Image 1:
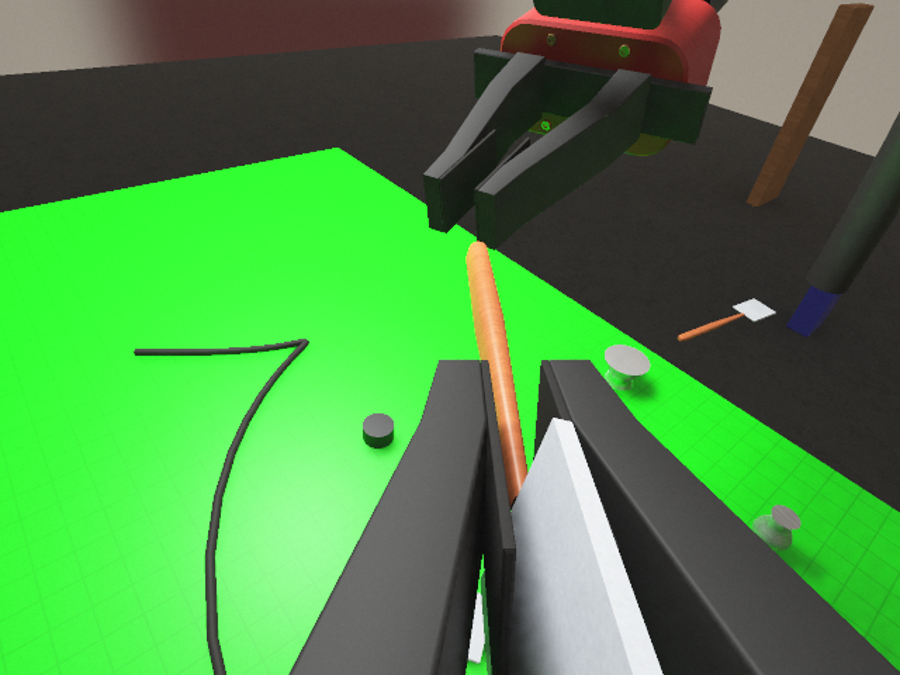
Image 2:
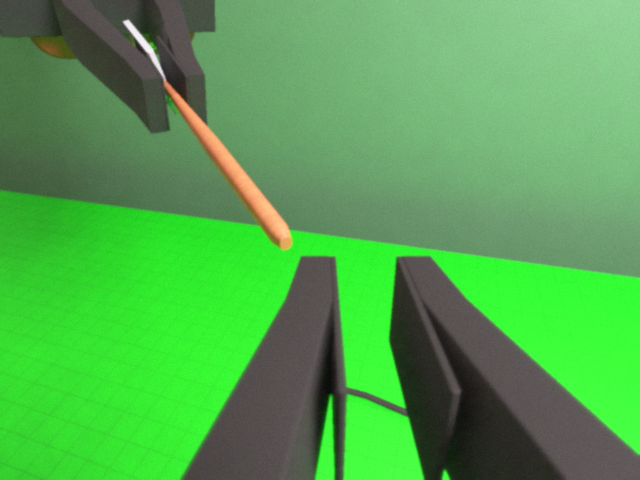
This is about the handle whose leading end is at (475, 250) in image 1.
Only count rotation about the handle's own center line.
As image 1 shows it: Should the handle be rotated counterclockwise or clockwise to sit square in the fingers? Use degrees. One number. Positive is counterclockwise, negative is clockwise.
+16

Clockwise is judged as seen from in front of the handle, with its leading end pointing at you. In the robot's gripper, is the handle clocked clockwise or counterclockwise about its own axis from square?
counterclockwise

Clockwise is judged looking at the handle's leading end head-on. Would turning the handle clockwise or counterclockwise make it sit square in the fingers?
clockwise
